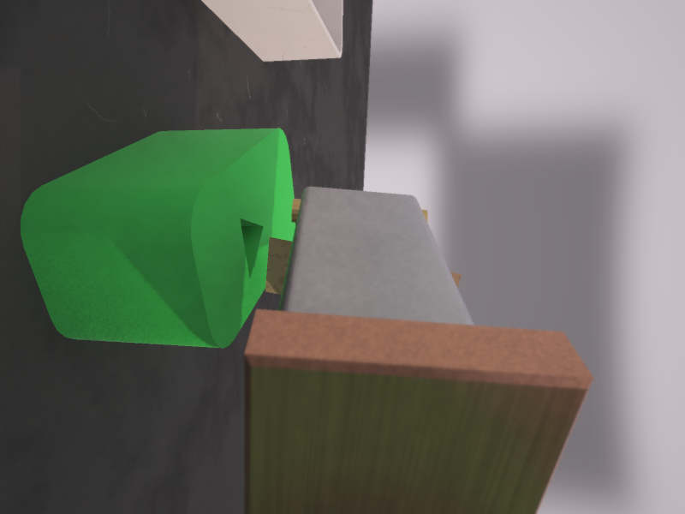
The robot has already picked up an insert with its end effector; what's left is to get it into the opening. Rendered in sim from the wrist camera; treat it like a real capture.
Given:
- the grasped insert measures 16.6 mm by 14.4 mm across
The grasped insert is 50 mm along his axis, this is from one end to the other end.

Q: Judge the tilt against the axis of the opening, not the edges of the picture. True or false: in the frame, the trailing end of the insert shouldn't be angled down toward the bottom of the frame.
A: True

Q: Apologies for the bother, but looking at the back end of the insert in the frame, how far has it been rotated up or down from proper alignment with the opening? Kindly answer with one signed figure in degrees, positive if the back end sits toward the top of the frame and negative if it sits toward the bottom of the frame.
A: -10°

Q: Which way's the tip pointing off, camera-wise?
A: Toward the camera.

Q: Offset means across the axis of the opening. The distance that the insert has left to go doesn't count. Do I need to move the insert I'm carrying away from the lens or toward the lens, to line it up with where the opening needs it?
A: I need to move it toward the lens.

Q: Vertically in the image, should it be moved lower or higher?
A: Higher

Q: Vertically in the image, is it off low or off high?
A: Low
